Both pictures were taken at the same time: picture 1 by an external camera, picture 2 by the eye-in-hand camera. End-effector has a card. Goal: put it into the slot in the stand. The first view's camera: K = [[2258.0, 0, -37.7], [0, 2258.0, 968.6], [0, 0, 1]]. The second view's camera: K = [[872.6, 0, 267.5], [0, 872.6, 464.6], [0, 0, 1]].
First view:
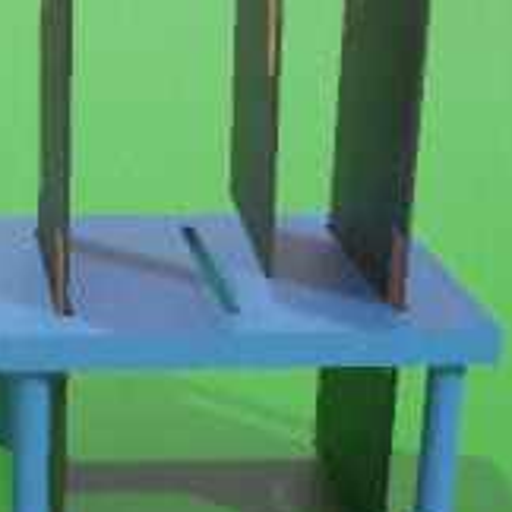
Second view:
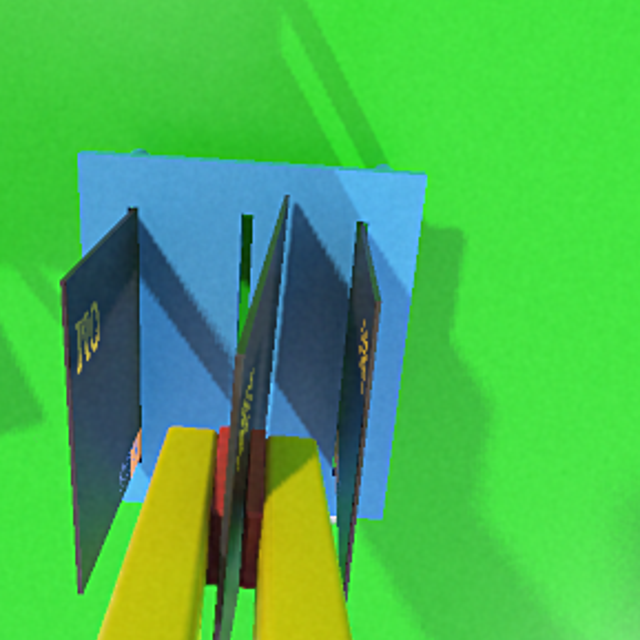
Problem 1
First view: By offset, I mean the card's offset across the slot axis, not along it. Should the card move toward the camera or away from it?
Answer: toward
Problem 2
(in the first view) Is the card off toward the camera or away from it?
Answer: away
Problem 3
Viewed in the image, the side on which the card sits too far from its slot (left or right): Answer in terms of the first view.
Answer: Right
